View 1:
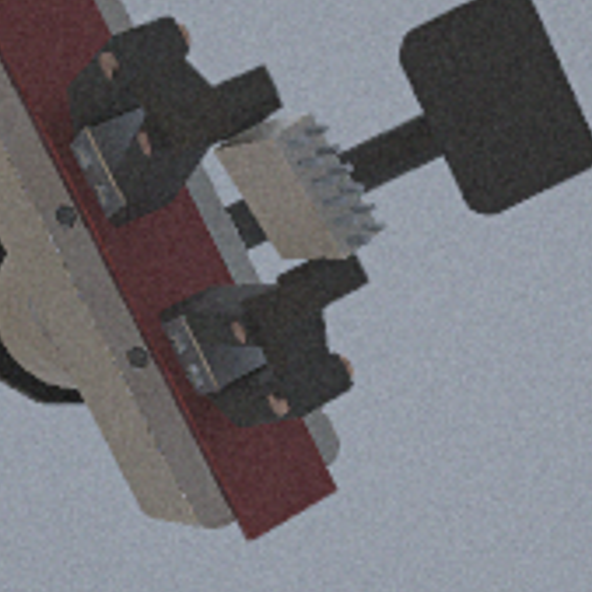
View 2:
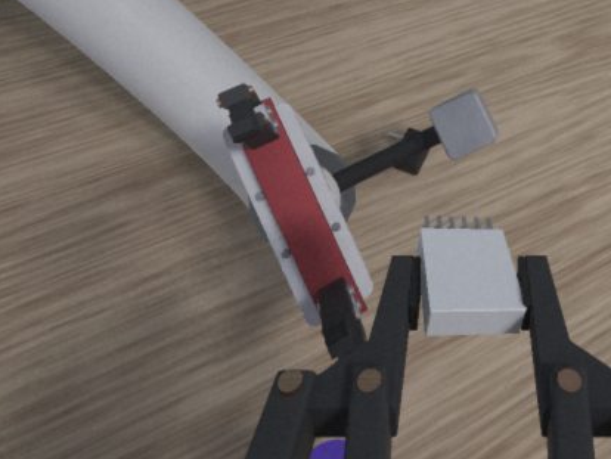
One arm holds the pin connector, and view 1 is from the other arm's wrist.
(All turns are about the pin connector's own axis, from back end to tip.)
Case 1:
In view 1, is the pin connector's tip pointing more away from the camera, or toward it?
toward
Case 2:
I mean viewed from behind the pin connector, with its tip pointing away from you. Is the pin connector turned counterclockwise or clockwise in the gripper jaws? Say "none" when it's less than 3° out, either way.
clockwise
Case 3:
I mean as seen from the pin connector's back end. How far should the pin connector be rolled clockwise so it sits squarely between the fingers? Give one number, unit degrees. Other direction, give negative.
-9.9
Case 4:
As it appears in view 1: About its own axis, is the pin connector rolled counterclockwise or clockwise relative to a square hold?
counterclockwise
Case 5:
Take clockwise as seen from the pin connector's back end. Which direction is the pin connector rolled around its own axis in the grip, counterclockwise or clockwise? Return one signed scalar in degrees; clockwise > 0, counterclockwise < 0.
9.9
